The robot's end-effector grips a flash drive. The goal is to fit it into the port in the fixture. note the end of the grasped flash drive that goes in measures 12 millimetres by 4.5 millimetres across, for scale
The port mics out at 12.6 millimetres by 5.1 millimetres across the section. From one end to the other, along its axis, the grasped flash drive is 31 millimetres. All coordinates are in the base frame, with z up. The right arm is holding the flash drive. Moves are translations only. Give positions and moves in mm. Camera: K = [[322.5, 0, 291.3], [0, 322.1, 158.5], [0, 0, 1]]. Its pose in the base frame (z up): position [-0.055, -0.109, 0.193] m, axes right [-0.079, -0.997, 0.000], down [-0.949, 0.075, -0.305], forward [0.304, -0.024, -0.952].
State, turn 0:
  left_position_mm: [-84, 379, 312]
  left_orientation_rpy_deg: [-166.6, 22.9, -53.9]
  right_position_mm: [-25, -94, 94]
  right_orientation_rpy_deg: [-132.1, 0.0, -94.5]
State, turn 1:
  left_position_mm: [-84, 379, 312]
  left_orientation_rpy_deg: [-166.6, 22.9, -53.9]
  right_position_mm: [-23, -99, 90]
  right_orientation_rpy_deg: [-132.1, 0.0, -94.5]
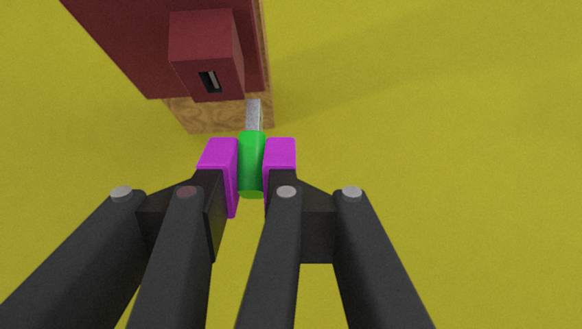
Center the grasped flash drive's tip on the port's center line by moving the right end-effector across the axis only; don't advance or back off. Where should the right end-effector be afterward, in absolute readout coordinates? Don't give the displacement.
[-23, -87, 102]
